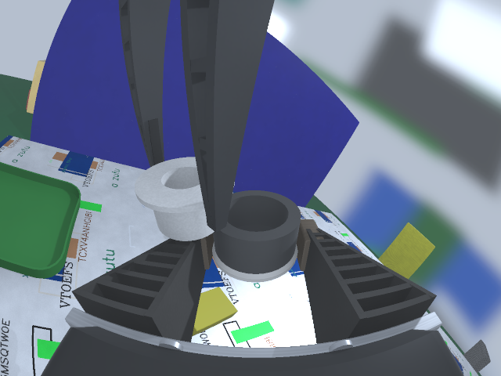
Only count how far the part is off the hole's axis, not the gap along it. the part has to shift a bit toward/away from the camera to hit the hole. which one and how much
away, 3 mm
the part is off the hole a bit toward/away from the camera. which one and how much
toward, 3 mm
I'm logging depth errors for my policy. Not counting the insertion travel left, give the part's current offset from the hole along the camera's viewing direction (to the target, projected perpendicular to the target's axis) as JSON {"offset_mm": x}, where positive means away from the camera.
{"offset_mm": -3}
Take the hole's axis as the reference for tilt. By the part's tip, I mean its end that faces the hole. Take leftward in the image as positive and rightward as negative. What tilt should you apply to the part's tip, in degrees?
-2°
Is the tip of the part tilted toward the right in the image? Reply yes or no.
no
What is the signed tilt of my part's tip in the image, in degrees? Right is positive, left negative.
-2°
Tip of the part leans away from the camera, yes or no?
Yes
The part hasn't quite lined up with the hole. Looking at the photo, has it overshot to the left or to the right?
It has overshot to the left.
